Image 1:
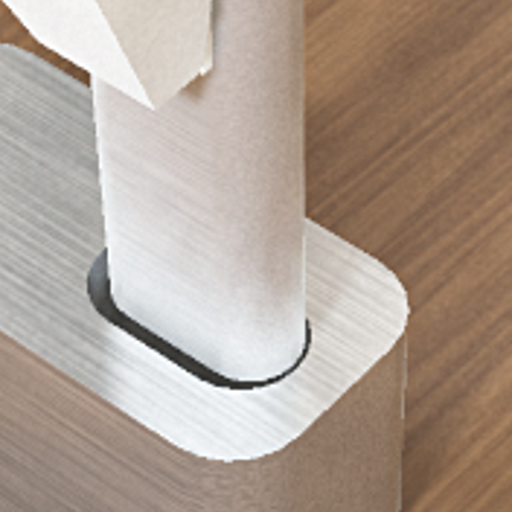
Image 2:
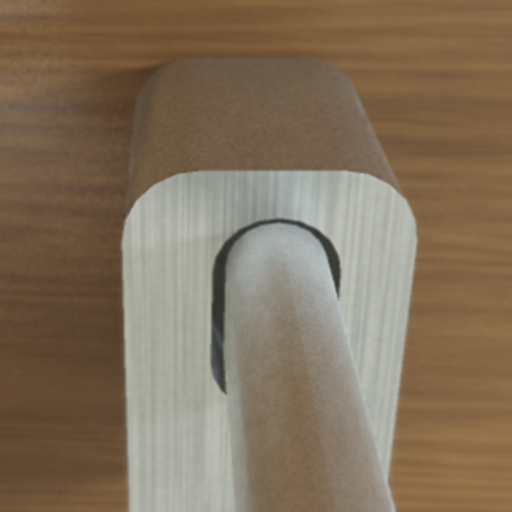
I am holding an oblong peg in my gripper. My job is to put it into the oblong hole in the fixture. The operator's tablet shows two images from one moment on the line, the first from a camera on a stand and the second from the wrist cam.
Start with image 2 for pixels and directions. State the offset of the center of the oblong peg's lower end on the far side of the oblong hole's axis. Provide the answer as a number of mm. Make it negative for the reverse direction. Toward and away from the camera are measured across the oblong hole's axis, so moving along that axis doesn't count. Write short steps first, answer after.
Image 2: tip at (274, 311), oblong hole at (274, 319)
Image 1: tip at (206, 312), oblong hole at (198, 309)
Let g be the gap along the axis, d the offset away from image 2's camera, and s the offset to the right in image 2
s ≈ 0.1 mm
In image 2 it looks -0.8 mm out along the axis: 0.59 g + 0.81 d = -0.8
In image 1 it looks 0.8 mm across the axis (right is positive): -0.84 d - 0.54 s = 0.8
Solving: g = 0.0 mm, d = -1.0 mm
=> -1.0

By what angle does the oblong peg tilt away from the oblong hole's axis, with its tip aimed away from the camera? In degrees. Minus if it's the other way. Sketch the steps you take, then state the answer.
If it were straight, the oblong peg would be seen about 35° from end-on
It's seen about 36° from end-on
Its rear end leans 36 - 35 = 1° away from the camera, so its tip points toward the camera
=> -1
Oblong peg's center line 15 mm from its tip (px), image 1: (201, 203)
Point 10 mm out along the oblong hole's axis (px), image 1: (194, 237)
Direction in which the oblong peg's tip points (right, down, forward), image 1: [0.02, 0.54, 0.84]
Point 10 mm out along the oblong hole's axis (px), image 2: (283, 379)
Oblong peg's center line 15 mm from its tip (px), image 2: (289, 406)
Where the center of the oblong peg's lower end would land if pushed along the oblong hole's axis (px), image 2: (273, 310)
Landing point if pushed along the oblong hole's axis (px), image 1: (207, 313)

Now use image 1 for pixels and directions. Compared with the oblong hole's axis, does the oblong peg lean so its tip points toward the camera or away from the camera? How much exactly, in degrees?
0 deg
